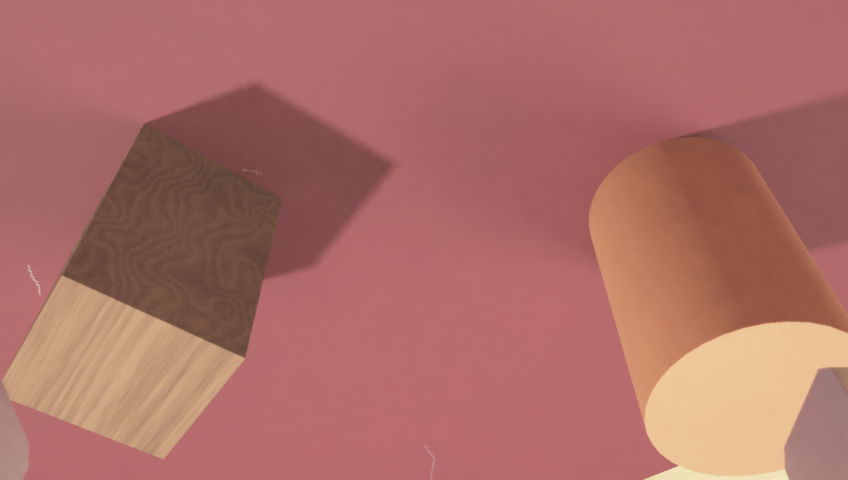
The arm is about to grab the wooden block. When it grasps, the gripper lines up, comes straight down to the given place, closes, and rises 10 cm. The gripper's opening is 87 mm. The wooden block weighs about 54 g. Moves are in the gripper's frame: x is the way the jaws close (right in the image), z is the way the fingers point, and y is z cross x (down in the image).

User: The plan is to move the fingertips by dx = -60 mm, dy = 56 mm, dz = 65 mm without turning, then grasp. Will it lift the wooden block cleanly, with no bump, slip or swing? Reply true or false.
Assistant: true

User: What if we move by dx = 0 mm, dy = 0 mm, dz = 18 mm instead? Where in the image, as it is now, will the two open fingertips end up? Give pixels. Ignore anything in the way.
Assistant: (68, 297) and (747, 301)
